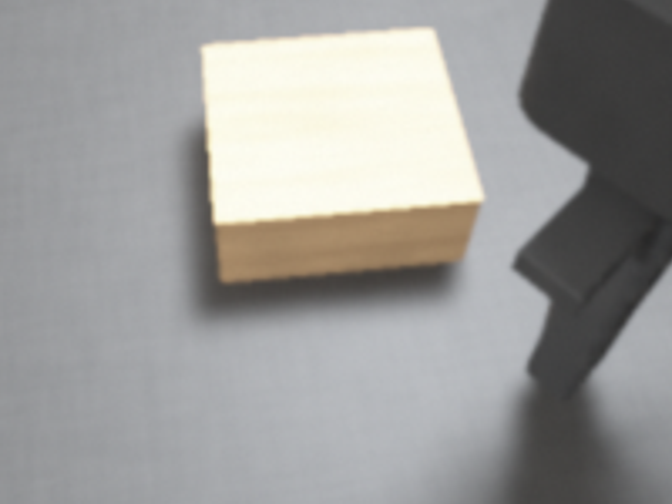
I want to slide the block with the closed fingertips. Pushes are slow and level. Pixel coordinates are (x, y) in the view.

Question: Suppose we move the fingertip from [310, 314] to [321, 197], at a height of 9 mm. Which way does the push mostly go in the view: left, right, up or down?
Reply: up

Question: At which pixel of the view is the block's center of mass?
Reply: [330, 151]

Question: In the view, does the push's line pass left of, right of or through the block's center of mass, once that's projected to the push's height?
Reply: Through it

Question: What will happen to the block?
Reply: It slides along with almost no turn.
